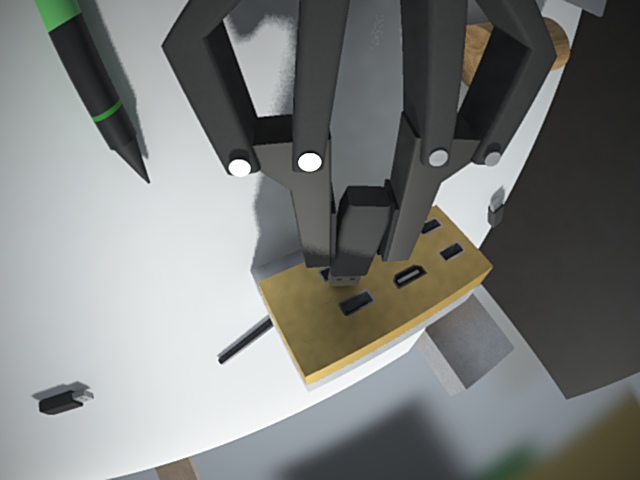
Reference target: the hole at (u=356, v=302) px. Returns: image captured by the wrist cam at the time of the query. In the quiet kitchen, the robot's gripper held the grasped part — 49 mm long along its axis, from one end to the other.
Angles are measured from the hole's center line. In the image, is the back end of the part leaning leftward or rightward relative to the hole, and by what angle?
Rightward, 5°
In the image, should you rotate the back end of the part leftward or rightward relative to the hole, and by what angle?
Leftward, 5°
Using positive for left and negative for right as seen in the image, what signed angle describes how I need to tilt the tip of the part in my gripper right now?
-5°
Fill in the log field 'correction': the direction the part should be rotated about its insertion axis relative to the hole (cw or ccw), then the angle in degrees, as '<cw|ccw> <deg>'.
ccw 24
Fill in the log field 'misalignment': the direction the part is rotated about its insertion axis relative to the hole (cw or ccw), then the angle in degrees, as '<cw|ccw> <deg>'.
cw 24
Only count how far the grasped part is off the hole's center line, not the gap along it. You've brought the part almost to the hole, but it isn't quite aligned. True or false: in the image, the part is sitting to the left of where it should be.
True
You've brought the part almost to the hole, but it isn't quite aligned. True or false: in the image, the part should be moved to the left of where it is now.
False
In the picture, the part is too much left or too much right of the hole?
Too much left
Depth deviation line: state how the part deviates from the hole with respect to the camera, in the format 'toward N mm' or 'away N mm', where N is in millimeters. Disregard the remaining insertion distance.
away 7.8 mm
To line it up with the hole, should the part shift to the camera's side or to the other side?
the camera's side
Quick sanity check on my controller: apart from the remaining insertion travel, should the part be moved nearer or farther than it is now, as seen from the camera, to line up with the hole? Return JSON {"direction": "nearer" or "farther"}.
{"direction": "nearer"}
